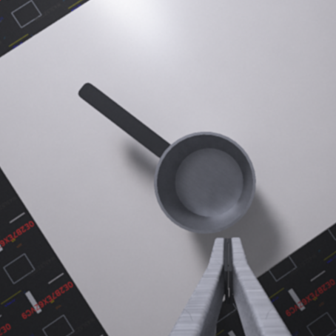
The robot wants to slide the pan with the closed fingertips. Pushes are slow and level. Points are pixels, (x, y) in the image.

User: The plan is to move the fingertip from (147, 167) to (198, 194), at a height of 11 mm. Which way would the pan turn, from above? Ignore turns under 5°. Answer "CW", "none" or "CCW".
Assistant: CCW
